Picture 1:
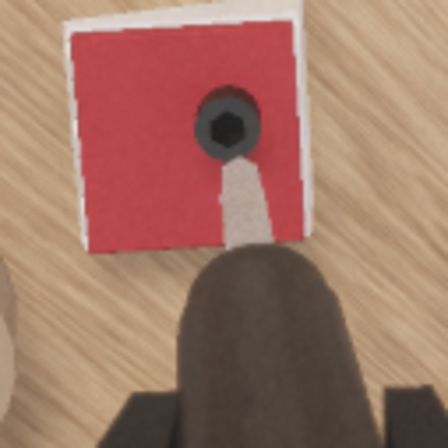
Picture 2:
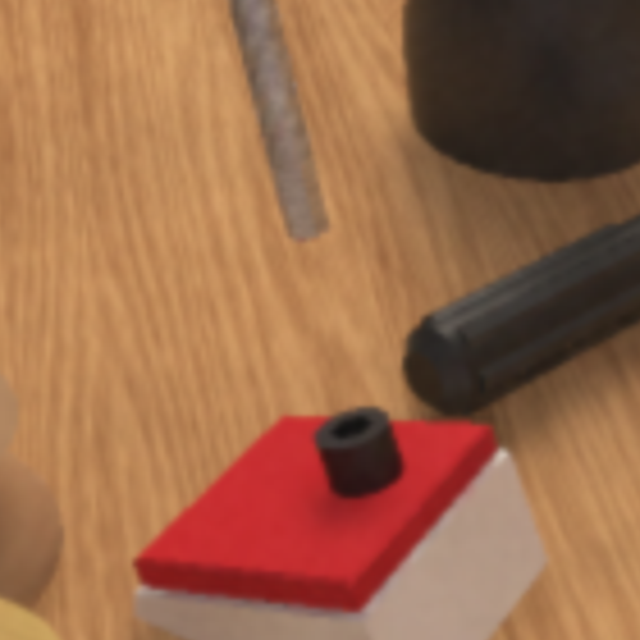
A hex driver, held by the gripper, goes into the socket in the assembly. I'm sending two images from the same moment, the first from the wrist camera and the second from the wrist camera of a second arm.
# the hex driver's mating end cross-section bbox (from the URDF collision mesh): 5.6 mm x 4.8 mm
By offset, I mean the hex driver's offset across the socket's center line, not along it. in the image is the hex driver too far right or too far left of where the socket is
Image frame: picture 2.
too far right

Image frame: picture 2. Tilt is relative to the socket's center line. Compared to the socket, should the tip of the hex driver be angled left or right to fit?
Right.
